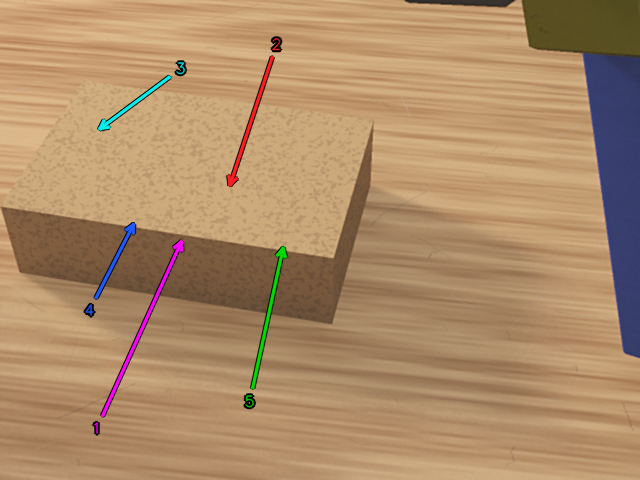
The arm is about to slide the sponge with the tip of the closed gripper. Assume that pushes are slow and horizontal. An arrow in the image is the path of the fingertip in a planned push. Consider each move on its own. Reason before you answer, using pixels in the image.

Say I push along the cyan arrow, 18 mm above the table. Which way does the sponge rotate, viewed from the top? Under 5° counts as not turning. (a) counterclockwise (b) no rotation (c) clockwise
Center of mass: [199, 194]
Path: [169, 77] to [99, 128]
Looking along the push, its line passes 40 mm right of the center of mass.
Pushing on the right turns it counterclockwise.
Answer: a

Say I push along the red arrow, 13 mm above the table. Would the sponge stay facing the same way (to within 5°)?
Center of mass: [199, 194]
Path: [272, 57] to [230, 184]
Looking along the push, its line passes 8 mm left of the center of mass.
Pushing on the left turns it clockwise.
Answer: No

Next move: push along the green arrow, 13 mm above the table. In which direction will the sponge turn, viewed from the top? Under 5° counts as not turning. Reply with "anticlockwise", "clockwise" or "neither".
Center of mass: [199, 194]
Path: [252, 387] to [283, 248]
Looking along the push, its line passes 28 mm right of the center of mass.
Pushing on the right turns it counterclockwise.
Answer: anticlockwise
